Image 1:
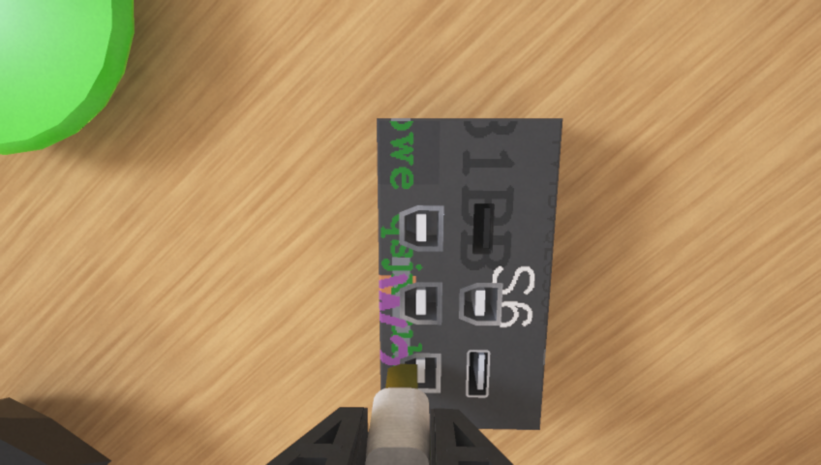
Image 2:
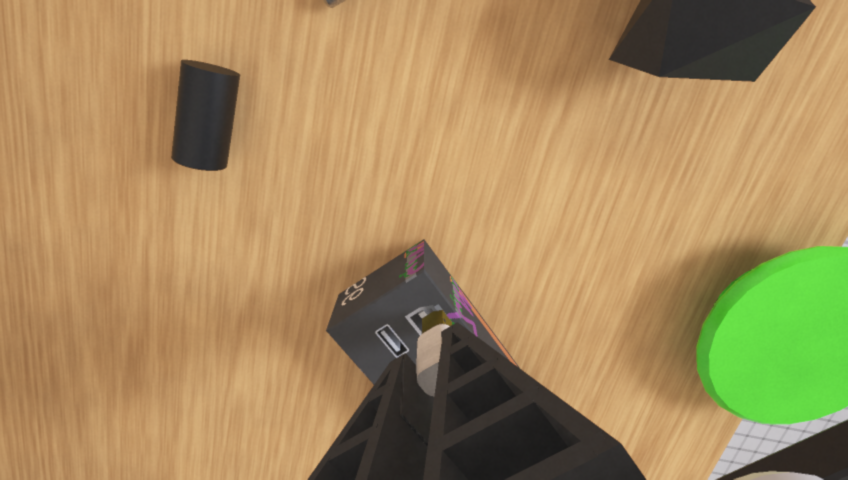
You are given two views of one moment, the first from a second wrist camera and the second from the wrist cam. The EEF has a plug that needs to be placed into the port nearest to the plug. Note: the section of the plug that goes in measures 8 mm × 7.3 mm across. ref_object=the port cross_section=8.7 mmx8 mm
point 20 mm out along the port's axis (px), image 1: [419, 421]
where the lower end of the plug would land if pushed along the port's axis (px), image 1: [403, 370]
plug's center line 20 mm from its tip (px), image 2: [438, 355]
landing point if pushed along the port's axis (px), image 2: [437, 315]
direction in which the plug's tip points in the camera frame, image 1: [0.02, -0.24, 0.97]
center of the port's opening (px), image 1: [420, 372]
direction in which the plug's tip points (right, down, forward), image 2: [0.02, -0.36, 0.93]
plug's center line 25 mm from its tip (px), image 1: [398, 447]
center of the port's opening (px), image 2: [426, 320]
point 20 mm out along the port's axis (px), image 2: [426, 354]
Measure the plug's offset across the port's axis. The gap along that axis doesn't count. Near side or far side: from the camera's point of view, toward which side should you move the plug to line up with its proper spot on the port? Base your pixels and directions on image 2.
Far side
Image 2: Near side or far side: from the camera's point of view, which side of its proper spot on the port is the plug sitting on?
Near side
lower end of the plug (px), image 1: [402, 378]
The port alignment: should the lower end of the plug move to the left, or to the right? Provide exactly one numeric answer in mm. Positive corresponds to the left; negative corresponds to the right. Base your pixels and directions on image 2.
3.9
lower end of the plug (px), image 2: [438, 320]
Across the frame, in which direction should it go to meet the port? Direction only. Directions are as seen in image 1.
right
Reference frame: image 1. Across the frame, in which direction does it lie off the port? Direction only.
left
